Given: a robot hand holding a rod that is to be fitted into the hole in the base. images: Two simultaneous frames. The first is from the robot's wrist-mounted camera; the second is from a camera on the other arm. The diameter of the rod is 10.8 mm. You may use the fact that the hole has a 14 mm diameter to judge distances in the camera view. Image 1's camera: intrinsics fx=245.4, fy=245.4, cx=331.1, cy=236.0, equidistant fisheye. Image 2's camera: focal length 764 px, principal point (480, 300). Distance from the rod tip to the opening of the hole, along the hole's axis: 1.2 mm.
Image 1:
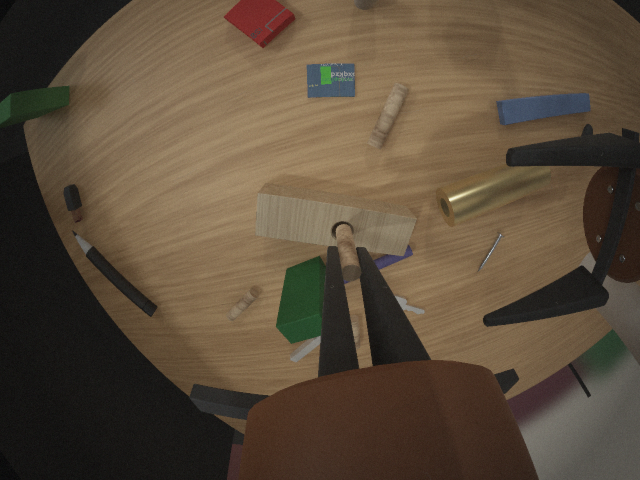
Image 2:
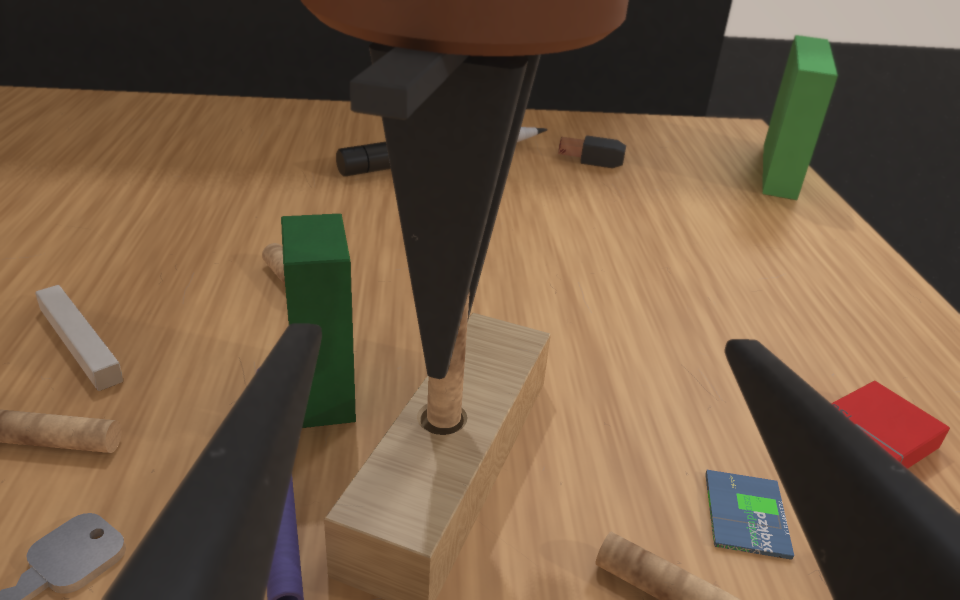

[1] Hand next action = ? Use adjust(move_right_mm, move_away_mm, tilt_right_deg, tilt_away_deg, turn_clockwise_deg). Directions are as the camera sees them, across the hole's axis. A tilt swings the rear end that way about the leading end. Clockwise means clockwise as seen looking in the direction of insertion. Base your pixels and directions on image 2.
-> adjust(-0.5, 0.9, 0, 0, 0)

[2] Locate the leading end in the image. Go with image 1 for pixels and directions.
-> (343, 231)

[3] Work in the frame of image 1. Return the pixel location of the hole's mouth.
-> (342, 231)

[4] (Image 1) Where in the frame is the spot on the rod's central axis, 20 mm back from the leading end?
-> (346, 246)

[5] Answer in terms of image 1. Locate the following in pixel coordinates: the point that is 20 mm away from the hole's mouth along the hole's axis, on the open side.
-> (344, 246)

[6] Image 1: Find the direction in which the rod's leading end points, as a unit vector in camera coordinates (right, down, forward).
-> [-0.04, -0.47, 0.88]

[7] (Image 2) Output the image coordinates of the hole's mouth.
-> (442, 417)

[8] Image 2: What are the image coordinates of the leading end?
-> (443, 416)

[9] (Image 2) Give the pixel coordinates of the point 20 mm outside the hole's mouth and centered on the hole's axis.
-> (444, 368)

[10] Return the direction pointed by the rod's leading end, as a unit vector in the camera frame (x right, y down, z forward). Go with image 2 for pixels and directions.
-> [-0.06, 0.83, 0.55]

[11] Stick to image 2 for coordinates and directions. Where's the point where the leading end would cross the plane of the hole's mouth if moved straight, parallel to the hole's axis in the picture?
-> (443, 419)

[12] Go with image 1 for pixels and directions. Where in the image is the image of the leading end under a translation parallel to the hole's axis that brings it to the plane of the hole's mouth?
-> (343, 230)
